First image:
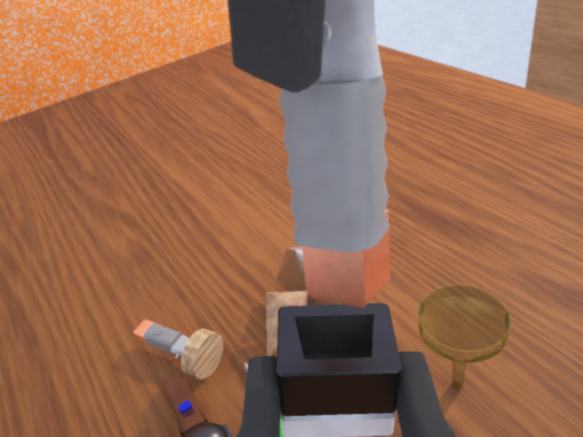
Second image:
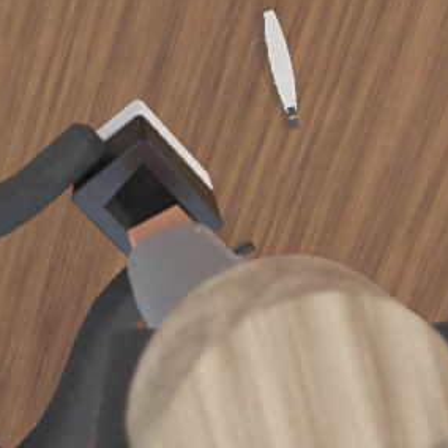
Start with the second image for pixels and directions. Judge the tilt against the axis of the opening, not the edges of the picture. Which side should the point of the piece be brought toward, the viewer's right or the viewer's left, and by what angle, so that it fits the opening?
The viewer's right, 10°
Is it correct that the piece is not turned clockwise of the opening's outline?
No
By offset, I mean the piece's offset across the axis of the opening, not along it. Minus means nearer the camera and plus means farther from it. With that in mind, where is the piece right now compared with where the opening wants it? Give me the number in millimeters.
+1.4 mm
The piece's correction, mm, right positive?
-1.0 mm
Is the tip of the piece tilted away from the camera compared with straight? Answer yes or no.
yes
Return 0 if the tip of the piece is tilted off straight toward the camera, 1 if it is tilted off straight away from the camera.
1
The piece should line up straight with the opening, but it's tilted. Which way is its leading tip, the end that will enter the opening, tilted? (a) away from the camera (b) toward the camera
a
